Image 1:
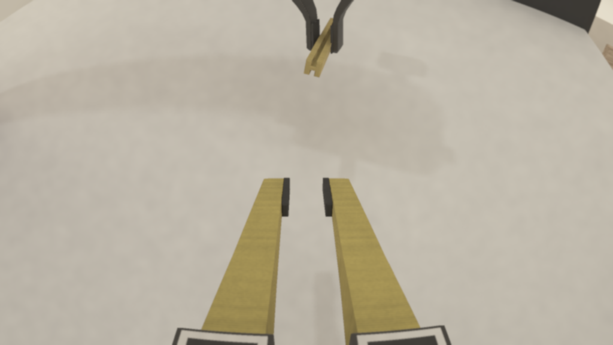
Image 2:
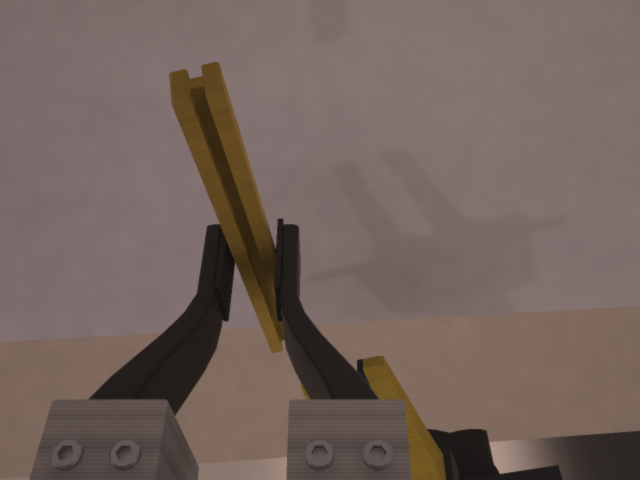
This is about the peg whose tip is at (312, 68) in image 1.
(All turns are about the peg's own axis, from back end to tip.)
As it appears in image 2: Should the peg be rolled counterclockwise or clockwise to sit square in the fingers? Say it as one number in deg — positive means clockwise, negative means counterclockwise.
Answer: 12.3
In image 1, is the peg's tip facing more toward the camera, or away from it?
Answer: toward
